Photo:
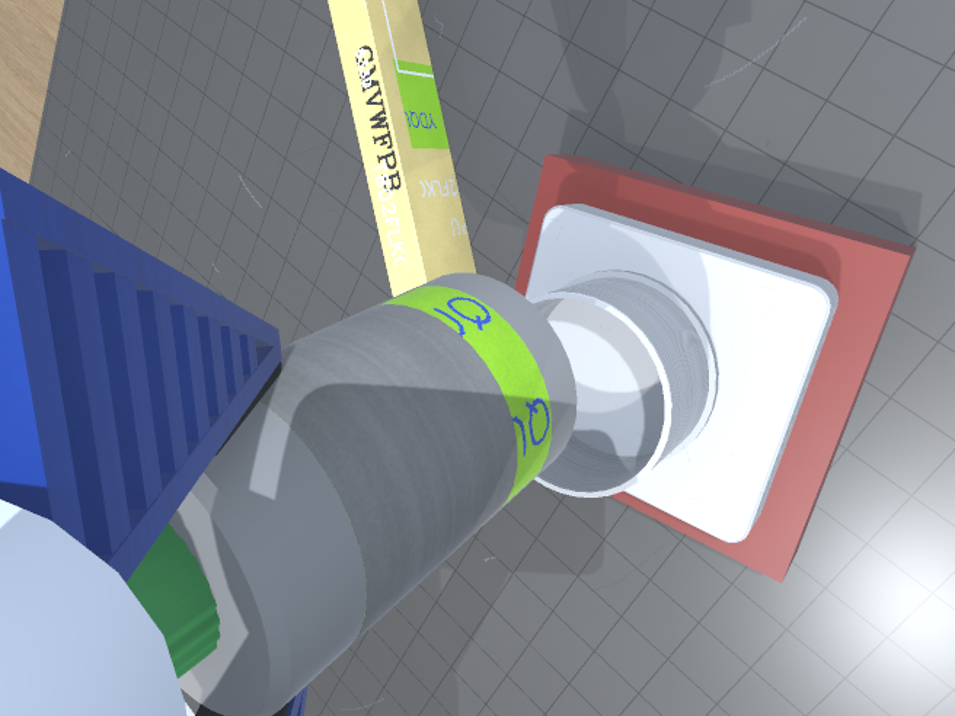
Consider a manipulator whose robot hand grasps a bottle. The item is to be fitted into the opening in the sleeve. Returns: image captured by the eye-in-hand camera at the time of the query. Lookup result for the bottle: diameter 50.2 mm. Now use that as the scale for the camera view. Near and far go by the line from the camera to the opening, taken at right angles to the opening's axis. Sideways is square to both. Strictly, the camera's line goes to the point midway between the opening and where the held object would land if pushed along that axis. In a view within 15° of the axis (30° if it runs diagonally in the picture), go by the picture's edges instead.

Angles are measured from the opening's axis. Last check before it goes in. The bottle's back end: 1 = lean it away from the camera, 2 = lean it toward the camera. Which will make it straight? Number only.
2
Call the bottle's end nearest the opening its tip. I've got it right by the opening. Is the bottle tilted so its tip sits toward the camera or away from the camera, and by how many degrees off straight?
Tip toward the camera, 7.4°
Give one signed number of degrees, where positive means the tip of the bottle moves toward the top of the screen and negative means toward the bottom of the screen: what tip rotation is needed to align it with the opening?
-6.4
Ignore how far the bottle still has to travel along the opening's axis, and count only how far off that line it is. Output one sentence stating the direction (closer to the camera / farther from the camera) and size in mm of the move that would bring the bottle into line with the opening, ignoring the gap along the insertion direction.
Move it 9.1 mm farther from the camera.
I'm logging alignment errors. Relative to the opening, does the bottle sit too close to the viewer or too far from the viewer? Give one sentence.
It sits too close to the viewer.
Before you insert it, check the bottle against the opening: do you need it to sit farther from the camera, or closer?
Farther
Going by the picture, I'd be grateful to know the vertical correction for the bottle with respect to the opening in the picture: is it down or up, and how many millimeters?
Down, 14.4 mm
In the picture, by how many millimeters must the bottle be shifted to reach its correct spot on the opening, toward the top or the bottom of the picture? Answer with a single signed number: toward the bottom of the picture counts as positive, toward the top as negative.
+14.4 mm
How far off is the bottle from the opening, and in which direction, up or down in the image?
14.4 mm up
